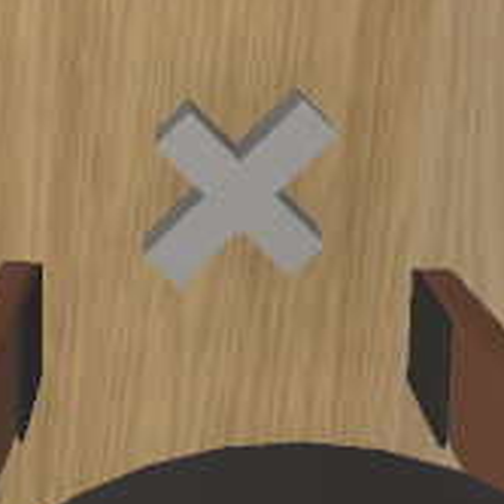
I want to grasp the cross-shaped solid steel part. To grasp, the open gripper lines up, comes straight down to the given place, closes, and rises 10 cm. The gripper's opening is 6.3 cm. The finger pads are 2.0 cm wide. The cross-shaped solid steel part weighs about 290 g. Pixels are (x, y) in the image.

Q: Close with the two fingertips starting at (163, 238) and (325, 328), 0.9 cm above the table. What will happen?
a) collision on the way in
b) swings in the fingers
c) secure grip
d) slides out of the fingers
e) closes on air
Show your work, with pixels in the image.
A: Way in: a finger hits the cross-shaped solid steel part at (153, 265).
Answer: a
